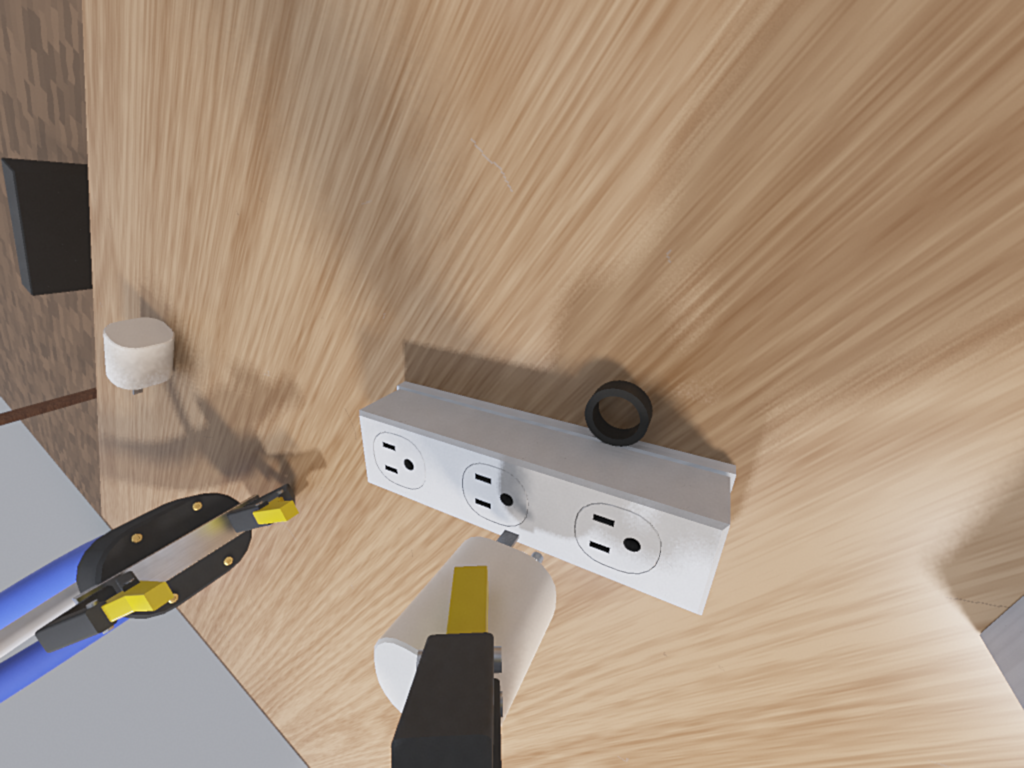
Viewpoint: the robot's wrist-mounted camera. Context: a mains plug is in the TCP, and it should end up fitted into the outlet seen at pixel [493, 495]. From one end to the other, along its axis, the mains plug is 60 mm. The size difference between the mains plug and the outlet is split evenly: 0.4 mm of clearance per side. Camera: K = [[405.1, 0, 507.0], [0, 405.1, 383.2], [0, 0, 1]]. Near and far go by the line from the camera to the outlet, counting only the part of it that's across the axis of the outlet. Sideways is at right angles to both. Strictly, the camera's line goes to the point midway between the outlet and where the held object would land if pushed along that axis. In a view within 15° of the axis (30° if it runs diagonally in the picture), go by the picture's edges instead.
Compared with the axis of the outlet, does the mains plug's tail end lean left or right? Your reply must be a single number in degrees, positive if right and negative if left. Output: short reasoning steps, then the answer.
Leading end at (524,550)
20 mm back along its center line: (499,588)
If it were straight, that would be at (499,590)
The difference has a component of 1.4 px left
At about 3.03 px/mm, that's 1.4 / 3.03 = 0.5 mm
Its tail end leans asin(0.5 / 20) = 1° that way, so its leading end points right
Final answer: -1
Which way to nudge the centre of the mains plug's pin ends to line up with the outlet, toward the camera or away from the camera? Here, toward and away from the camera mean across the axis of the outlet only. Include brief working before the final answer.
Leading end at (524,550), outlet at (493,495)
Gap along the axis ≈ 10.0 mm
Pushed straight in, it lands at (534,533)
Its miss has a component of 4.6 px away from the camera
Scale that way ≈ 1.73 px/mm
Offset = 4.6 / 1.73 = 2.7 mm
Final answer: Toward
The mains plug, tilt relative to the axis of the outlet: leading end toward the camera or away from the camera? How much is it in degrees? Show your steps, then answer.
If it were straight, the mains plug would be seen about 50° from end-on
It's seen about 48° from end-on
Its tail end leans 50 - 48 = 2° toward the camera, so its leading end points away from the camera
Final answer: Away, 2°
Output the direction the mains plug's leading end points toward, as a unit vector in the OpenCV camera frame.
[0.46, -0.31, 0.83]
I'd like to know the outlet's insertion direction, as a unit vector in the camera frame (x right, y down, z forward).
[0.45, -0.34, 0.82]
